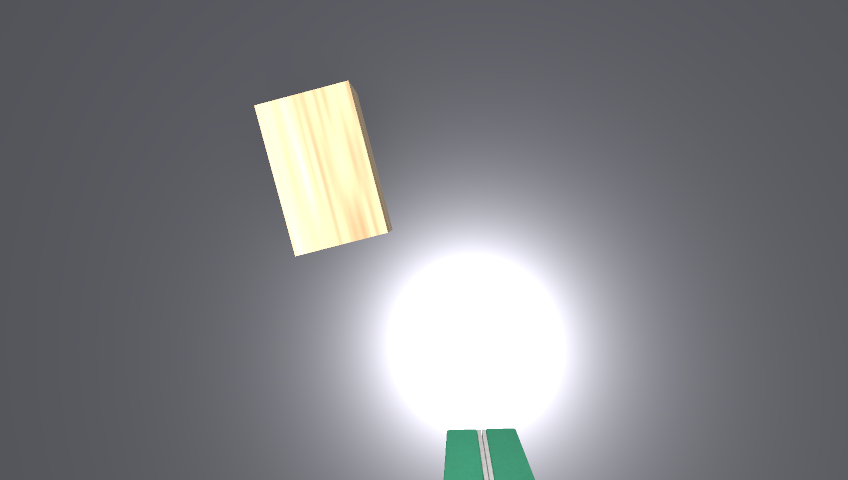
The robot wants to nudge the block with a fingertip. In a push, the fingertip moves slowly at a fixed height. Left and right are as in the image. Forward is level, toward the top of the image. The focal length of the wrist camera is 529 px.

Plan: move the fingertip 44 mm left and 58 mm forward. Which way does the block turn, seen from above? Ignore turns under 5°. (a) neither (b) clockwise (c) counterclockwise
b

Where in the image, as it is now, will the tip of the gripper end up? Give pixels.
[301, 229]

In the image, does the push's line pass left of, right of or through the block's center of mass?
Left of it

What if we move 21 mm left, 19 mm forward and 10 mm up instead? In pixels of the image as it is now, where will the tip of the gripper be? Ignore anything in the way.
[393, 404]
